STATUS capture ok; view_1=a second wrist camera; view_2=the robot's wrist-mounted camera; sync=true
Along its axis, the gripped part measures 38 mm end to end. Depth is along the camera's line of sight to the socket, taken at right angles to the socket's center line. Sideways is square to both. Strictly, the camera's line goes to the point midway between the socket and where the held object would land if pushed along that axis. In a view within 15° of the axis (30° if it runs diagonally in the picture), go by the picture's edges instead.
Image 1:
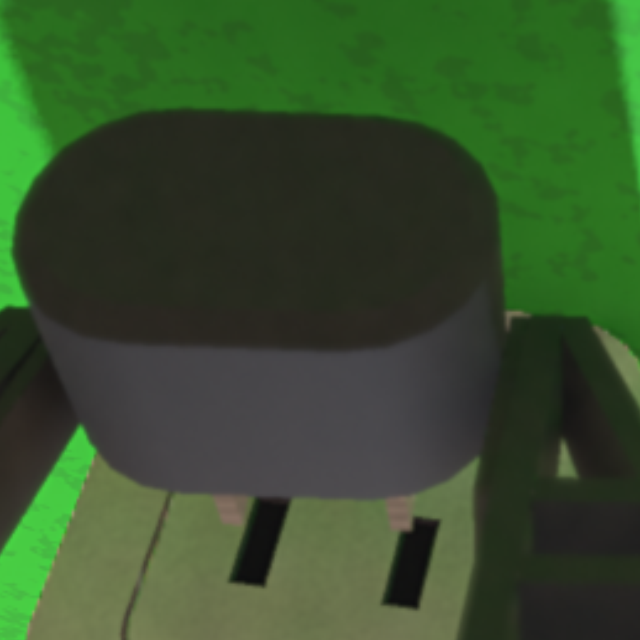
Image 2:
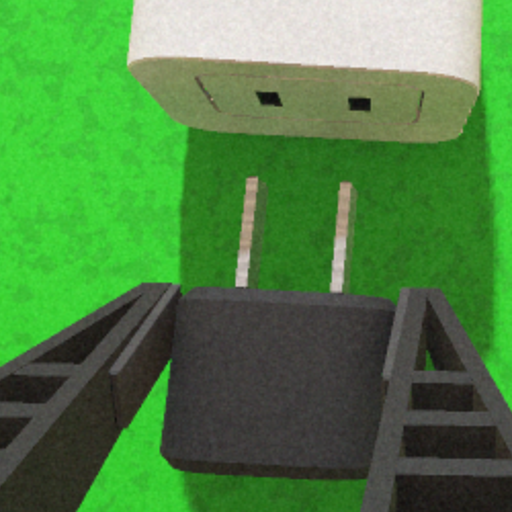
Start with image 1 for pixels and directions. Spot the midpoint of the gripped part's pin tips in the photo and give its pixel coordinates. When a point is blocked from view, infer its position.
[323, 491]
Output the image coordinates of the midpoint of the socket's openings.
[335, 550]
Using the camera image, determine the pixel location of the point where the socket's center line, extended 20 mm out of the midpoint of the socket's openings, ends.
[301, 431]
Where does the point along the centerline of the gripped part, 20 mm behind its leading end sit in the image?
[291, 359]
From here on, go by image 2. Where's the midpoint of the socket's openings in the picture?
[314, 101]
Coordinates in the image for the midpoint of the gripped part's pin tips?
[303, 182]
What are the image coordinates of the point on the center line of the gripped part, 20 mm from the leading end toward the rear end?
[289, 328]
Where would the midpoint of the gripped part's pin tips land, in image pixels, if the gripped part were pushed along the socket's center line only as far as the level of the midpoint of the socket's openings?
[309, 100]
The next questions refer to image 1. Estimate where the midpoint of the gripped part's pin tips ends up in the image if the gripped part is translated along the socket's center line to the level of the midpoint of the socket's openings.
[342, 557]
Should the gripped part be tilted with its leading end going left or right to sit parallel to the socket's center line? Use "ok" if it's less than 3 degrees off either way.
ok
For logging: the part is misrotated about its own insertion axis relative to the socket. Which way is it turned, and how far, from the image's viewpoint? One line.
counterclockwise 7 degrees
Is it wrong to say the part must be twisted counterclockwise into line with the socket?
Yes
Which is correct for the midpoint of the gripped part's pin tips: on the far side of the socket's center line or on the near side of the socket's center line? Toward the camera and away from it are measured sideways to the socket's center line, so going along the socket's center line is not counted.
near side
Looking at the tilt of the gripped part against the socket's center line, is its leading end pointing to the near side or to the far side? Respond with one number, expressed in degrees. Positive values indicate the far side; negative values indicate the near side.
1
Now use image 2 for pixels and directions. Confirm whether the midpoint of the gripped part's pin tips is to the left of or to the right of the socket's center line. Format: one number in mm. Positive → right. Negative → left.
-0.7
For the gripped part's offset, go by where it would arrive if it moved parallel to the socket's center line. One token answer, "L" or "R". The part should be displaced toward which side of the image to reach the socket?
R
